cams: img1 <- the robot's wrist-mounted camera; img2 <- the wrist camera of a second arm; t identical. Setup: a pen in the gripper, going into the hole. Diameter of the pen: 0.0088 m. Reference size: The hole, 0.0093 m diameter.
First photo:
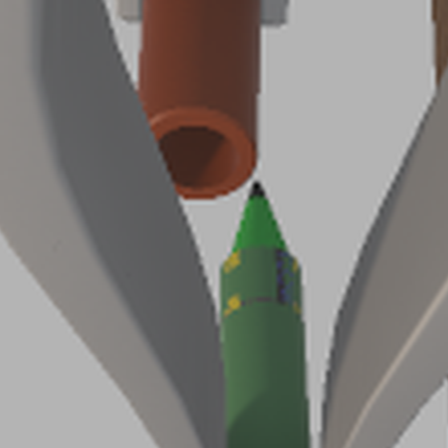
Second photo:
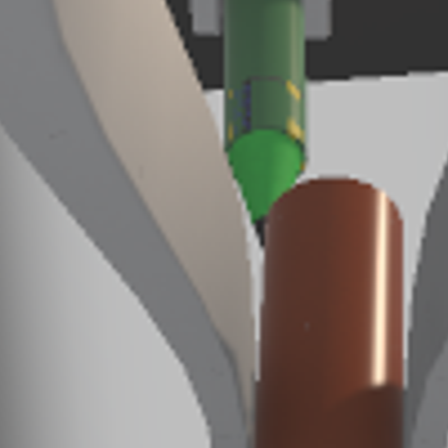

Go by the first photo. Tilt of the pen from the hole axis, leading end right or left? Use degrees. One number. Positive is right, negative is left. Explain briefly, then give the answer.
Leading end at (256, 183)
30 mm back along its center line: (265, 397)
If it were straight, that would be at (251, 398)
The difference has a component of 13.5 px right
At about 9.83 px/mm, that's 13.5 / 9.83 = 1.4 mm
Its tail end leans asin(1.4 / 30) = 3° that way, so its leading end points left
Answer: -3
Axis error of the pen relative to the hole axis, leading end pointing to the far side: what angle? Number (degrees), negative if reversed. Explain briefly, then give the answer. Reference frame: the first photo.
If it were straight, the pen would be seen about 45° from end-on
It's seen about 45° from end-on
Its tail end leans 45 - 45 = 0°
Answer: 0
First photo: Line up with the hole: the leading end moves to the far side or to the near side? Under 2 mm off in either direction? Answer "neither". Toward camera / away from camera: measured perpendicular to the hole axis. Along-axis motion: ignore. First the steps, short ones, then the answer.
The first photo: leading end at (256, 183), hole at (195, 157)
The second photo: leading end at (266, 248), hole at (334, 226)
Let g be the gap along the axis, d the offset away from the first photo's camera, and s the offset to the right in the first photo
s ≈ 6.8 mm
In the first photo it looks 2.3 mm out along the axis: 0.7 g + 0.71 d - 0.02 s = 2.3
In the second photo it looks -2.4 mm out along the axis: 0.68 g - 0.73 d - 0.02 s = -2.4
Solving: g = 0.2 mm, d = 3.3 mm
Answer: near side
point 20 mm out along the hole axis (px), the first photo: (188, 297)
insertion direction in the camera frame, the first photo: [0.00, -0.86, 0.51]
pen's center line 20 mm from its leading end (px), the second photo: (265, 115)
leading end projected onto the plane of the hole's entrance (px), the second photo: (266, 249)
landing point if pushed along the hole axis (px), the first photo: (256, 182)
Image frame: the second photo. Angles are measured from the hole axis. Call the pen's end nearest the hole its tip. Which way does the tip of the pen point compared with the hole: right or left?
Right
